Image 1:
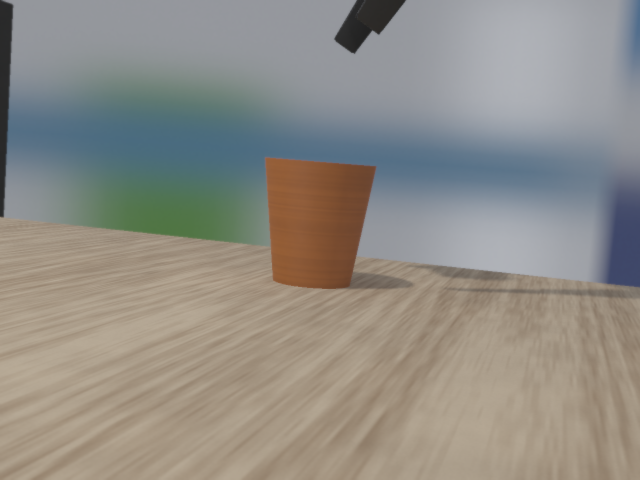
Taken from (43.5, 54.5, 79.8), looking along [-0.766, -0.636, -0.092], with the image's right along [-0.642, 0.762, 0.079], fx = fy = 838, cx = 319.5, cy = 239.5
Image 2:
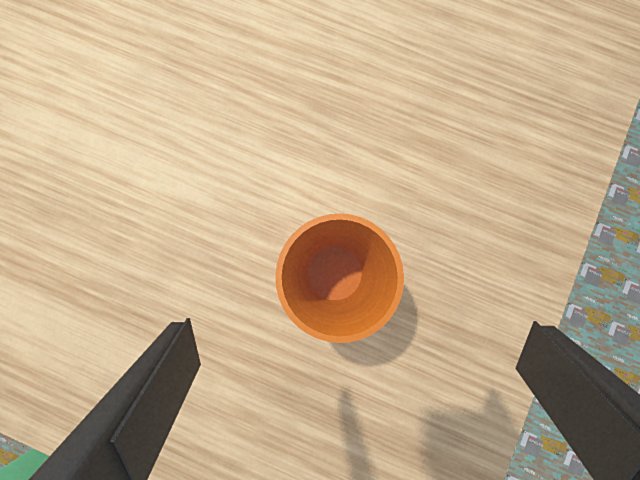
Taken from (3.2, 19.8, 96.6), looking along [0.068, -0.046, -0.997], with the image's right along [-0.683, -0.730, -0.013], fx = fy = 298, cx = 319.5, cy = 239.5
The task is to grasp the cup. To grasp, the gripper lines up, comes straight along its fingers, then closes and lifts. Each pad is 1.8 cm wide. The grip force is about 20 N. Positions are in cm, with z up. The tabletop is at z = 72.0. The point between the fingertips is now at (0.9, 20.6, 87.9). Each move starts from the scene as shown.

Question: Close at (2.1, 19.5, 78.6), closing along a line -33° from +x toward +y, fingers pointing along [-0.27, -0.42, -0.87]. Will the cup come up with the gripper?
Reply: Yes.

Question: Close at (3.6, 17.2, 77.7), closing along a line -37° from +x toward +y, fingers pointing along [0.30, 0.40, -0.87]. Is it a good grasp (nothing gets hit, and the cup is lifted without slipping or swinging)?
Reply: No.

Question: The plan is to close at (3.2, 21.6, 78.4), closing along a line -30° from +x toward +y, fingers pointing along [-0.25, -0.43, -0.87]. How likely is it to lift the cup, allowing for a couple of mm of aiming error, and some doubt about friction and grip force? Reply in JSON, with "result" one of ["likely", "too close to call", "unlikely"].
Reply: {"result": "too close to call"}

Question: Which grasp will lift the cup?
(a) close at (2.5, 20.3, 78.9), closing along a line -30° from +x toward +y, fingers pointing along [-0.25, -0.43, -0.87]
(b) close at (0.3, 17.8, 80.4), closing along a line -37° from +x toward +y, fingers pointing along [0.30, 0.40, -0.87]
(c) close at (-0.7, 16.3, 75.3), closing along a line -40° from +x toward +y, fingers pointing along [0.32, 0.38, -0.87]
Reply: (a)

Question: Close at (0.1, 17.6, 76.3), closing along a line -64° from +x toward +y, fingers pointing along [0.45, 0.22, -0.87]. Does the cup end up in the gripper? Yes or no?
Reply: No

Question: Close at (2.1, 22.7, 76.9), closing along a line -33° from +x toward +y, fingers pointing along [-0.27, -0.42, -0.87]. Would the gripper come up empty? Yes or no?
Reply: Yes

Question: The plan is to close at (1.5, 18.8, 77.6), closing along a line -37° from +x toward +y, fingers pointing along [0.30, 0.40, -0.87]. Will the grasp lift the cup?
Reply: Yes

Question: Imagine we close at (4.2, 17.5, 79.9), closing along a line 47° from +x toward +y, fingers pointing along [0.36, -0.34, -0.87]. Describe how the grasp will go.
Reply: It slips out of the fingers as they lift.

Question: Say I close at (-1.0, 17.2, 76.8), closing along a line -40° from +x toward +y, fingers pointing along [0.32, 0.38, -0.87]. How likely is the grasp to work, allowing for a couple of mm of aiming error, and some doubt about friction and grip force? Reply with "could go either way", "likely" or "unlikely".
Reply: unlikely

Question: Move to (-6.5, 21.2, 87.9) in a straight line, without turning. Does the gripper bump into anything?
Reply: No

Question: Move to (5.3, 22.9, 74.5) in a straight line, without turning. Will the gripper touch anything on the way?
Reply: Yes
